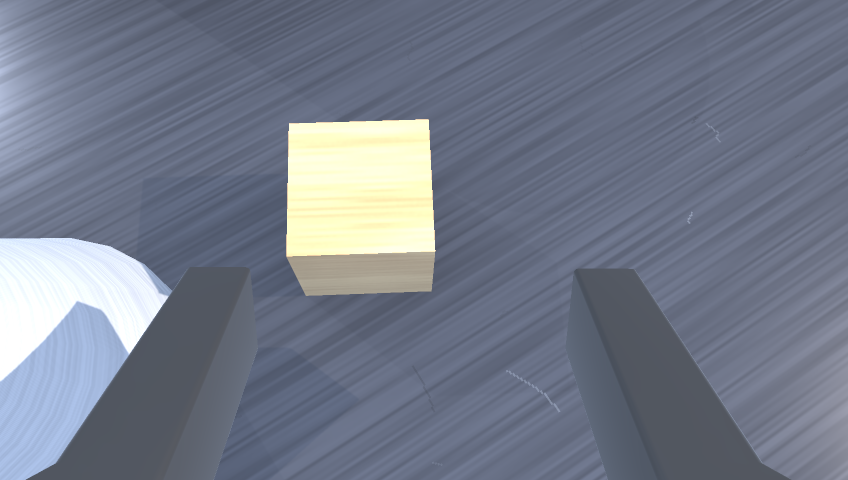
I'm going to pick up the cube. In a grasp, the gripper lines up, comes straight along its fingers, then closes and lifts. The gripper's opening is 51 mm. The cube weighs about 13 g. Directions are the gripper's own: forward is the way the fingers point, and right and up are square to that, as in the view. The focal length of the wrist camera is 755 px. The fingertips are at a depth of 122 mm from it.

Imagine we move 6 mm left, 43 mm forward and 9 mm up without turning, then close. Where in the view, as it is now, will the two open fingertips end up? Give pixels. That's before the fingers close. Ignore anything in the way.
[261, 163] and [506, 165]

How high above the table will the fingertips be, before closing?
18 mm

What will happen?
It's held firmly, and lifts cleanly.

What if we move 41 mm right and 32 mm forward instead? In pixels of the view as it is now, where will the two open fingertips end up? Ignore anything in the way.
[488, 227] and [740, 229]
